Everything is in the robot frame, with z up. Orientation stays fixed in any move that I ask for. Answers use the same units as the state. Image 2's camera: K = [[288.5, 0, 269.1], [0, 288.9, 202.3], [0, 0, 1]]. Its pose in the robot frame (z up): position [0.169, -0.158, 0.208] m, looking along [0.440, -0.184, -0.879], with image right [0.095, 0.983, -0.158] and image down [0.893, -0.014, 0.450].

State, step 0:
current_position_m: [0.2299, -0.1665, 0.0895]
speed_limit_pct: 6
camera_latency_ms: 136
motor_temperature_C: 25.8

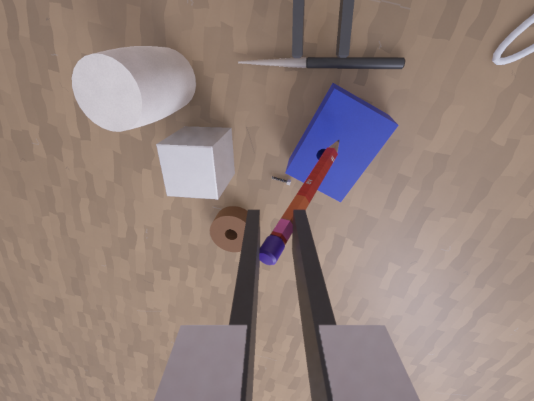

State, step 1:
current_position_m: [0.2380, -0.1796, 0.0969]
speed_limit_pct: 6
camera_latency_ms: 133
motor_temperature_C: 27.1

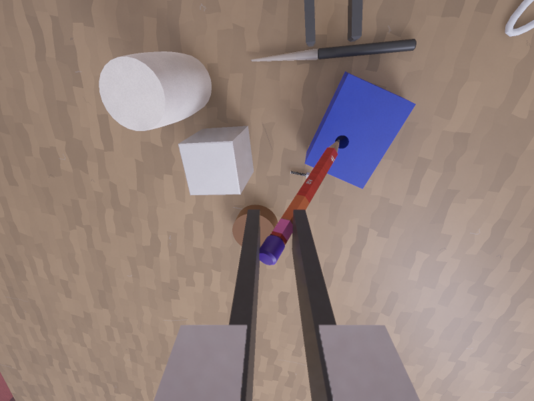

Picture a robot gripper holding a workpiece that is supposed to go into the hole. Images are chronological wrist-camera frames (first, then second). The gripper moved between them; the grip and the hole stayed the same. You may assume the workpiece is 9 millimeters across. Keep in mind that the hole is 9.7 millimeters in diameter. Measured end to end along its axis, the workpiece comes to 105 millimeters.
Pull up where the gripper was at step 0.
[0.2299, -0.1665, 0.0895]
